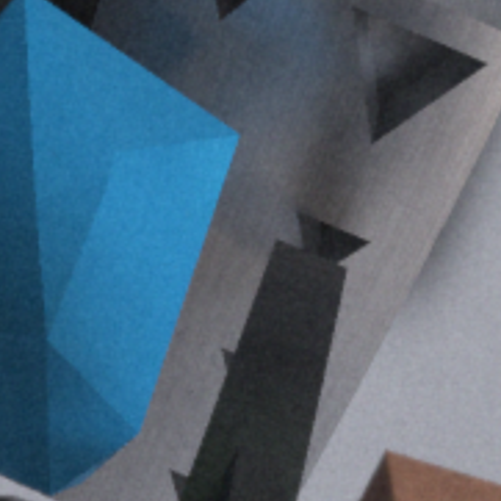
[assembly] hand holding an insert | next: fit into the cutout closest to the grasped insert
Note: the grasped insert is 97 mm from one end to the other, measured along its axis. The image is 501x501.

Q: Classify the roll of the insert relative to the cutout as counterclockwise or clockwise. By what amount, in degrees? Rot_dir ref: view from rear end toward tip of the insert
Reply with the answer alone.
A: 0°

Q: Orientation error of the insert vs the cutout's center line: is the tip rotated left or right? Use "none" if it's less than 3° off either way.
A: none

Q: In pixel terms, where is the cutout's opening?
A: (325, 245)

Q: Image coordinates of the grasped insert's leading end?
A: (304, 269)

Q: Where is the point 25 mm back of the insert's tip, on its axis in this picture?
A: (286, 329)

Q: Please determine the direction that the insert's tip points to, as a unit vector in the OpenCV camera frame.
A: [0.18, -0.38, 0.91]

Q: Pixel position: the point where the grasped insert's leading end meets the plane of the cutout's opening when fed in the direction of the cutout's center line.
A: (310, 248)

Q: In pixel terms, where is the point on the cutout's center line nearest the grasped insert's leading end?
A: (320, 266)

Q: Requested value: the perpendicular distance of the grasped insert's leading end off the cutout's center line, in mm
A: 3.5 mm
